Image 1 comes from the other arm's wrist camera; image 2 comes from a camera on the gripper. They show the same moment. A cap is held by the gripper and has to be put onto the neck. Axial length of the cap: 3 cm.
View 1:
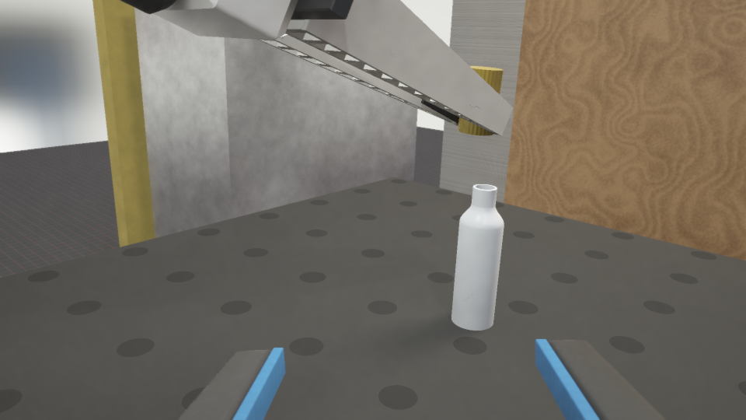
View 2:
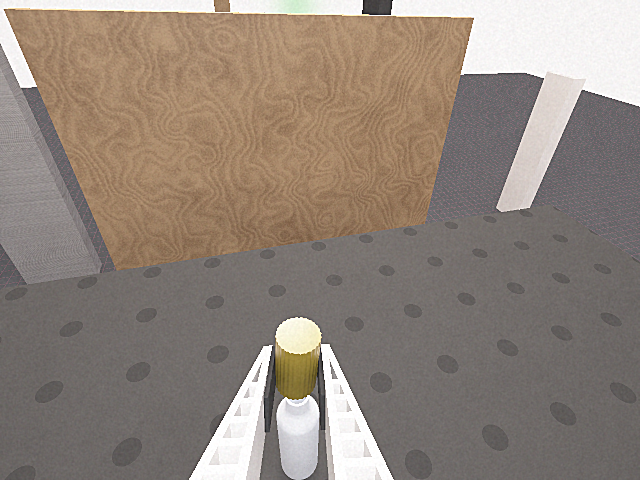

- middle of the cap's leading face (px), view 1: (475, 131)
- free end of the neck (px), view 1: (485, 187)
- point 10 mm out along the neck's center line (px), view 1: (486, 168)
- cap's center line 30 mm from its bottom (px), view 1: (484, 68)
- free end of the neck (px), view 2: (297, 394)
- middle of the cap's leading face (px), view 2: (295, 380)
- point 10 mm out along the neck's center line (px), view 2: (296, 383)
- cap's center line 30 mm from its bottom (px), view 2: (298, 335)
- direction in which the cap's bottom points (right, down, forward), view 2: [-0.09, 0.81, 0.58]
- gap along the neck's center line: 29.1 mm
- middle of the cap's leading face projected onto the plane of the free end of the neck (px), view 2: (297, 415)
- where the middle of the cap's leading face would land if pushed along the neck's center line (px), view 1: (470, 189)
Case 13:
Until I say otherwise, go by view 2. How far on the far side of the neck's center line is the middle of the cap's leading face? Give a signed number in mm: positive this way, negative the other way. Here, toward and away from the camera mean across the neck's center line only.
-10.4
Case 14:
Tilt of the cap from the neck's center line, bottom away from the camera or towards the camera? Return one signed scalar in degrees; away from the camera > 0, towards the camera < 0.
-1
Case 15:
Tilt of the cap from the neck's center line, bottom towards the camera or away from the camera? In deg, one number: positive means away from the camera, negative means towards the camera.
-1
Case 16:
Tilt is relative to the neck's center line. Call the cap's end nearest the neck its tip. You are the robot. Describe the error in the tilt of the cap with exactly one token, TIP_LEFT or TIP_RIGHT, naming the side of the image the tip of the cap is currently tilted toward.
TIP_LEFT
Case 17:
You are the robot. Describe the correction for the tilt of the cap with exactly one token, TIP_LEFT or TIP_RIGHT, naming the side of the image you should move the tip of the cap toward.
TIP_RIGHT
